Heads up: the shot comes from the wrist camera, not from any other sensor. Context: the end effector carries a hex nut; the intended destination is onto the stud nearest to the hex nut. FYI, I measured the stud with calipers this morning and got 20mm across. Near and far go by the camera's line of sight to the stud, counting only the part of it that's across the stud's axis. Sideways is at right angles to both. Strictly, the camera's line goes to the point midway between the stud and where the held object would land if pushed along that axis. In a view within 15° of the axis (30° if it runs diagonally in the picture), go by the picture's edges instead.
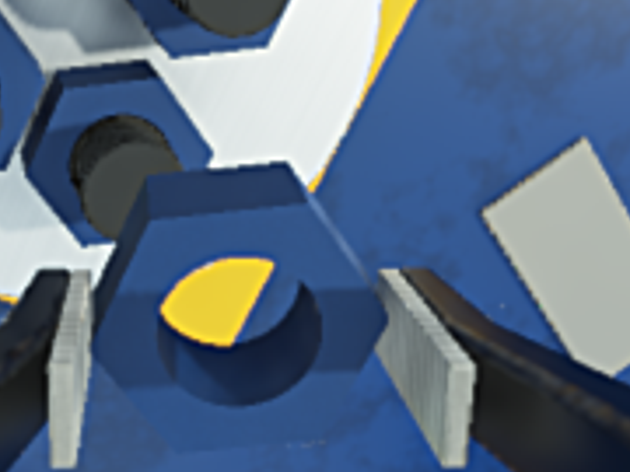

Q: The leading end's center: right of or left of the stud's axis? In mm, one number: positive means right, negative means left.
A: 6
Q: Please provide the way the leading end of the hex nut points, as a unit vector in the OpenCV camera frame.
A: [-0.03, -0.38, 0.93]
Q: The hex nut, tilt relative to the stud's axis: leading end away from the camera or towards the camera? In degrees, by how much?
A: Away, 4°
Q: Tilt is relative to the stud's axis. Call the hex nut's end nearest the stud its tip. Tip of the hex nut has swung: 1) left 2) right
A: 2
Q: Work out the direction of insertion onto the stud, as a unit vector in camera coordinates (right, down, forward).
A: [-0.17, -0.38, 0.91]
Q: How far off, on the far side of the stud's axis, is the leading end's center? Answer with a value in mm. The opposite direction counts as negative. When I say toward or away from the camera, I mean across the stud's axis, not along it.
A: -1
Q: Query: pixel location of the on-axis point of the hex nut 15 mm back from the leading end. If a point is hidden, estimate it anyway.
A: (237, 327)
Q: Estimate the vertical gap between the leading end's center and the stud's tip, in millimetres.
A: 45 mm
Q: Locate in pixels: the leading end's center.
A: (226, 278)
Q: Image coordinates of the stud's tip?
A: (135, 195)
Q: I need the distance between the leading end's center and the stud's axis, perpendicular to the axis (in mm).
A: 6 mm
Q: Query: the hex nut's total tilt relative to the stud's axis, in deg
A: 8°
